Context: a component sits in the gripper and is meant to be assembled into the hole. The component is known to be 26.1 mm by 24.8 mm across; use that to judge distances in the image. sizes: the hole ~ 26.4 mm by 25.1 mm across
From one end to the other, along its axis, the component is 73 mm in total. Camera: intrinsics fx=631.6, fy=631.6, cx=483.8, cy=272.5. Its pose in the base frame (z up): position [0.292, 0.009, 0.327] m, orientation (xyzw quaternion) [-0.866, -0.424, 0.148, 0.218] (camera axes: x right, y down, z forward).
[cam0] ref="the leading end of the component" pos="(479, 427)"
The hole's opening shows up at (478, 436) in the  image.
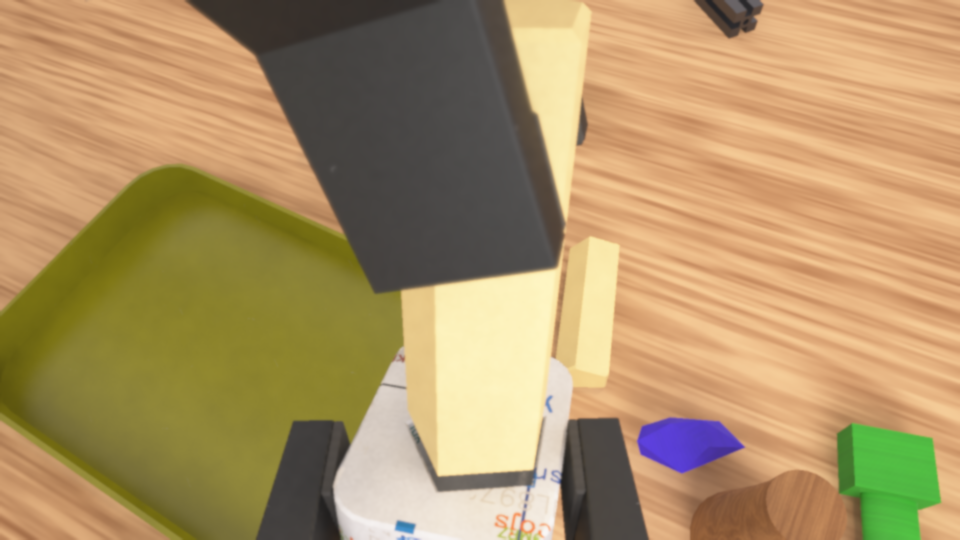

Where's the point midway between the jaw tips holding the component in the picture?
(497, 194)

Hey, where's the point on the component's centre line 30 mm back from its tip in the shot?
(484, 296)

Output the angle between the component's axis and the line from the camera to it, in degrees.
42°

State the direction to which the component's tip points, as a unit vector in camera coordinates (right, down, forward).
[-0.03, 0.83, 0.56]

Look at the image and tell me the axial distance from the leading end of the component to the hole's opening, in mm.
2.4 mm

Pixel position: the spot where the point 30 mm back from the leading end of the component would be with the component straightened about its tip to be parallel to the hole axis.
(484, 296)

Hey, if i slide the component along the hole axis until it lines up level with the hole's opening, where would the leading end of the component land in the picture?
(478, 436)

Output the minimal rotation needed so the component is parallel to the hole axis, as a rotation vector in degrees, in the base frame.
[0, 0, 0]

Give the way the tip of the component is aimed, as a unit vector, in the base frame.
[0.29, -0.33, -0.90]

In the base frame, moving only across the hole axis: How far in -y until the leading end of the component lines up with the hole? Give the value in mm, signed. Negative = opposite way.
0.0
